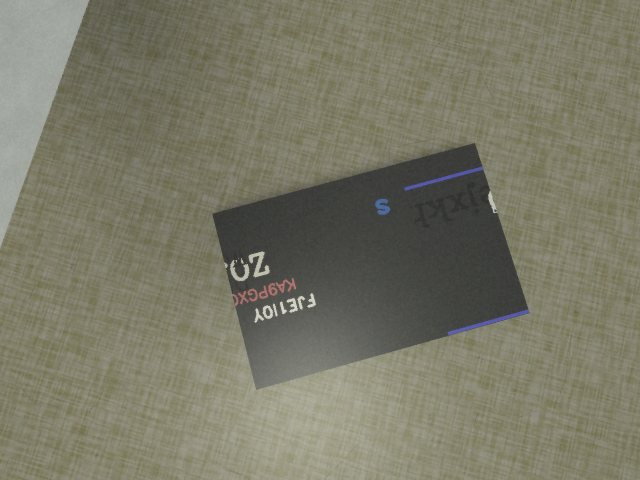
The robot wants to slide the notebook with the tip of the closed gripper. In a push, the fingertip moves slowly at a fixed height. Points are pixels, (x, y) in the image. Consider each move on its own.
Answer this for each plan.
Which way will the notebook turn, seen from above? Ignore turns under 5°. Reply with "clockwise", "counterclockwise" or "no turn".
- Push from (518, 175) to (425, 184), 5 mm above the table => counterclockwise
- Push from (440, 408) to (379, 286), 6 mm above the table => no turn
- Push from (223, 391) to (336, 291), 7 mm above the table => no turn
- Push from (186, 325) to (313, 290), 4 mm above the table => no turn
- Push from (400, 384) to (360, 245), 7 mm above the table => no turn
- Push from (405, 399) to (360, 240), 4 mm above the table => no turn
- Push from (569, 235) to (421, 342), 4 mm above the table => clockwise
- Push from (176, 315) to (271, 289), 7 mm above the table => no turn
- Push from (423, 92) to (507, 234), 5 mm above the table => clockwise
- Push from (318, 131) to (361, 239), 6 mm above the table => no turn
